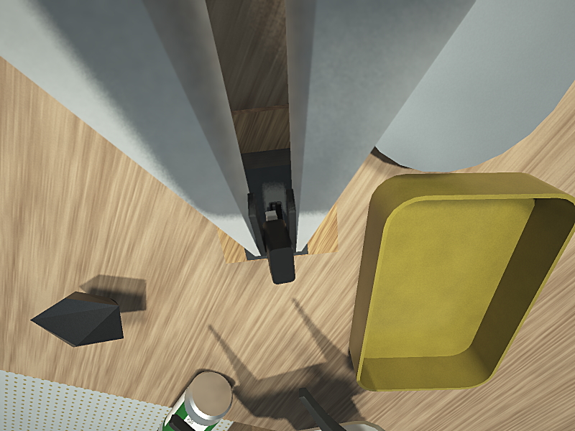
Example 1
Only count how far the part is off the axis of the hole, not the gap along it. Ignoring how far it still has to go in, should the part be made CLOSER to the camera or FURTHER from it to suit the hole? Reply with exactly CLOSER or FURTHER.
FURTHER
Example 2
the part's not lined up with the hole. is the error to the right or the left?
to the left
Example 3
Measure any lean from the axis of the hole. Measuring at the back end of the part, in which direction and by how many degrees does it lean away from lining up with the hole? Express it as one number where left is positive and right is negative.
-8.6°
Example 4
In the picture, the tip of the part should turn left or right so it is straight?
right
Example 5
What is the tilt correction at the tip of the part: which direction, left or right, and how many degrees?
Right, 8.6°
